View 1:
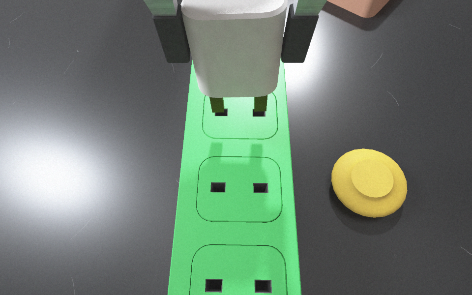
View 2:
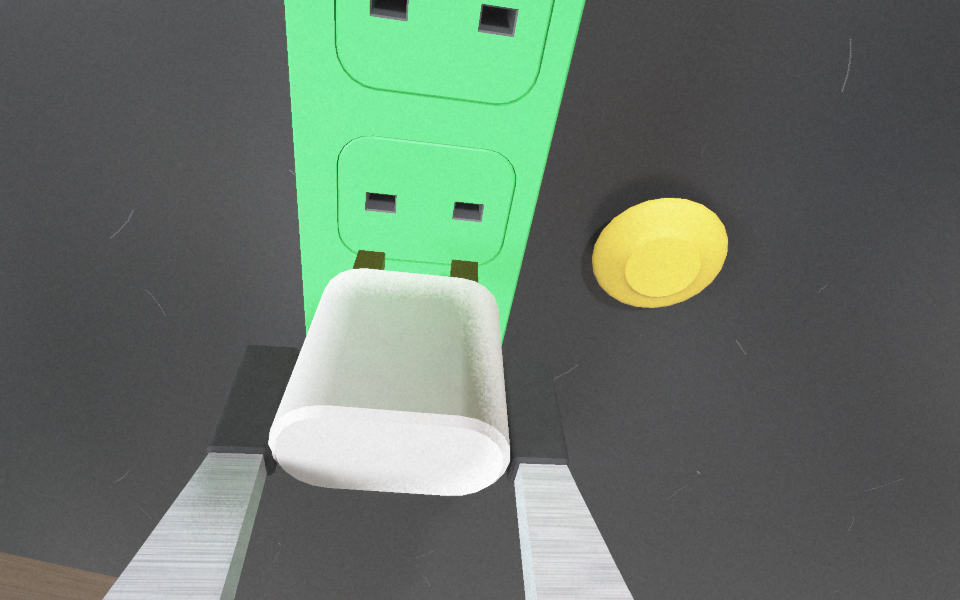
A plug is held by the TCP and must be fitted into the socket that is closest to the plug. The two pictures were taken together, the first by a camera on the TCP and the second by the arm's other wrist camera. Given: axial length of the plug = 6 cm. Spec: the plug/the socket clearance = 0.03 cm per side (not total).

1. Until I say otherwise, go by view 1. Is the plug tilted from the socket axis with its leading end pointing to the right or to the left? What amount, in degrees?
2.6 degrees right
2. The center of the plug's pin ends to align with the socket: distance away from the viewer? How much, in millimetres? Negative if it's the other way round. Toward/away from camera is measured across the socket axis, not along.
+6.9
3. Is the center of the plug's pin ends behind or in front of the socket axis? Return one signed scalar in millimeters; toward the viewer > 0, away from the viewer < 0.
+6.9
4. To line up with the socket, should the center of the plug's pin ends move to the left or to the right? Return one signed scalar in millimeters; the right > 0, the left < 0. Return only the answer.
+0.6
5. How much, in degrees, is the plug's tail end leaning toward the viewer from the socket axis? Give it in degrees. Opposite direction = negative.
-5.8
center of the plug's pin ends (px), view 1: (239, 109)
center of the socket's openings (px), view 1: (240, 112)
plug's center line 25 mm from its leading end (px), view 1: (237, 74)
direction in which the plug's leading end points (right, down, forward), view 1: [0.04, 0.51, 0.86]
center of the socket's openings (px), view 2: (424, 207)
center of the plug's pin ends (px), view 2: (418, 262)
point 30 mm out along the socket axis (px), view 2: (421, 280)
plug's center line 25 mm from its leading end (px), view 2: (409, 323)
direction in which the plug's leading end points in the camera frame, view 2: [-0.02, -0.56, 0.83]
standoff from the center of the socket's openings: 14.0 mm
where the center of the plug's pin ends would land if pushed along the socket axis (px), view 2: (420, 230)
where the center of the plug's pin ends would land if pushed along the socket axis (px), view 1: (238, 122)
